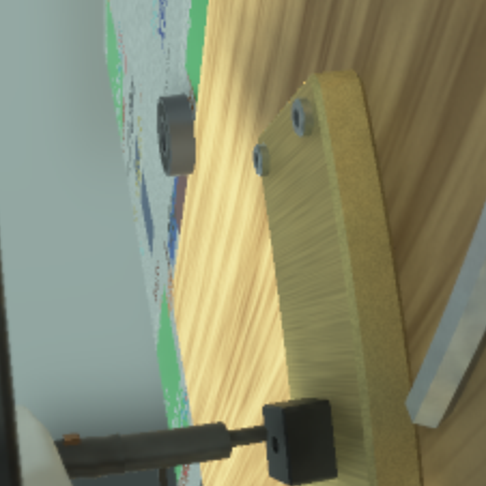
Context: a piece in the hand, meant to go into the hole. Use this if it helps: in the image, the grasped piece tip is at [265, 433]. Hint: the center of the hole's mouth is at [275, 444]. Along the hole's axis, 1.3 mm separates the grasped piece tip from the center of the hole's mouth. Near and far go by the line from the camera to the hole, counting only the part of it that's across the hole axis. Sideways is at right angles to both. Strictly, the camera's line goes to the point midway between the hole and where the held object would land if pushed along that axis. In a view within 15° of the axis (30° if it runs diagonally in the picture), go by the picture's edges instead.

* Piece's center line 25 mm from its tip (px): [97, 456]
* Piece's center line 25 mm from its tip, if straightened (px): [97, 454]
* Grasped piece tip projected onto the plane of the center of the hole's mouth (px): [273, 431]
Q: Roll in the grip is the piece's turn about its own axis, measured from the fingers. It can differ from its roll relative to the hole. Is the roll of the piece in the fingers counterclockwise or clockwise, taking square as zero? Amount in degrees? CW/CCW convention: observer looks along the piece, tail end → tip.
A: Unclear from this view: somewhere between 0.0° and 44.0° counterclockwise. I'd look again from closer, or from another side.
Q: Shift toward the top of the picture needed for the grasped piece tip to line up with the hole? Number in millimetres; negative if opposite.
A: -2
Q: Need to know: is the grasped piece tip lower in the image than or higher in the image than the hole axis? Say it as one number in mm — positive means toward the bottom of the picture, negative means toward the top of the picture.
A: -2
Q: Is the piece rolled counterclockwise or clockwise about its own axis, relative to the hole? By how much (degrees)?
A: Can't tell exactly from this view: somewhere between 29.0° clockwise and 15.0° counterclockwise. A closer look or another angle would help.
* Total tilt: 0.6°
